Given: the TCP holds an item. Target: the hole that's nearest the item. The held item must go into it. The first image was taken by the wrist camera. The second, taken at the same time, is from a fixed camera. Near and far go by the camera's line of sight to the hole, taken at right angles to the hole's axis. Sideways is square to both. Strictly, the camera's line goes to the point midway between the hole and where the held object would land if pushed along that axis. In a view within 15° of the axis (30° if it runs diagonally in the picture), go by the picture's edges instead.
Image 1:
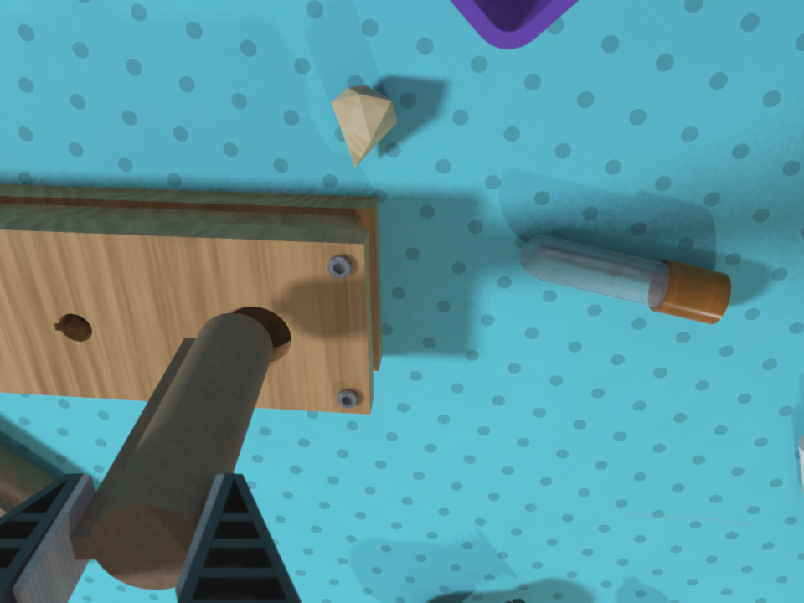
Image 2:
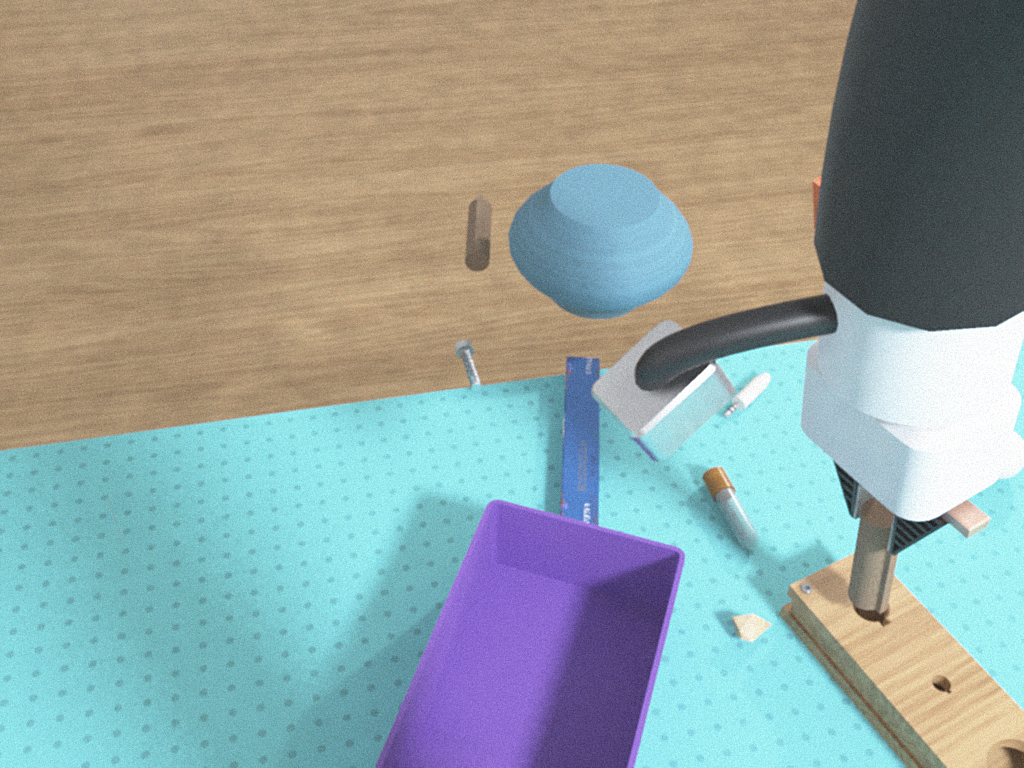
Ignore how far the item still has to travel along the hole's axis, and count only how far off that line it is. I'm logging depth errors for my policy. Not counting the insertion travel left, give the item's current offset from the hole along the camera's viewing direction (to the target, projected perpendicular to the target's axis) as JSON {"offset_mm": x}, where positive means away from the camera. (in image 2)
{"offset_mm": -7}
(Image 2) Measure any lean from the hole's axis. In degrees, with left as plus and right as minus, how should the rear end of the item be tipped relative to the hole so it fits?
-8°
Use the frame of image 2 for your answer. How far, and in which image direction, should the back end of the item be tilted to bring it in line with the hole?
8° to the right
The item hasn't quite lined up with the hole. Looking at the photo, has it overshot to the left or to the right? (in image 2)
It has overshot to the left.
